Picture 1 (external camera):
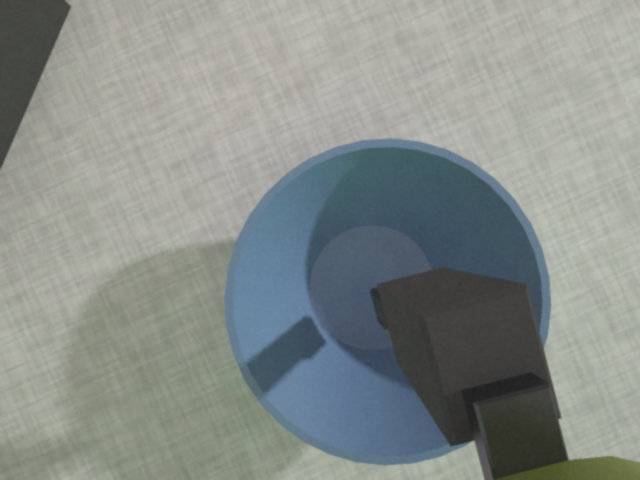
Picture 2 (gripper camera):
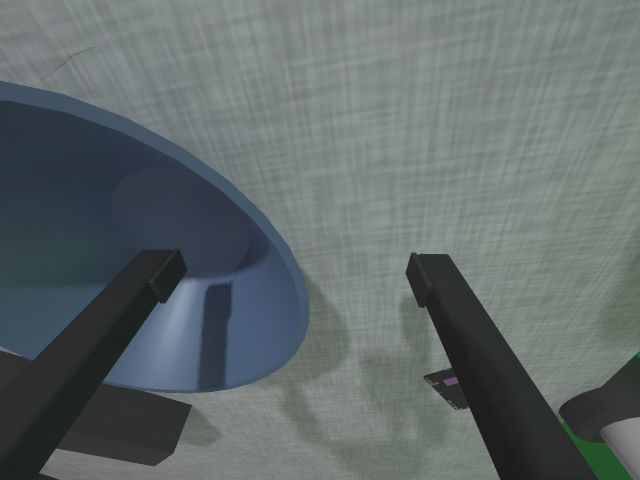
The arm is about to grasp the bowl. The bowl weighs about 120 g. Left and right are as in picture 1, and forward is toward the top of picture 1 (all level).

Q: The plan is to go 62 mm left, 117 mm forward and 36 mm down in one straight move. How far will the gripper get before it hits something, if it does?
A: About 40 mm
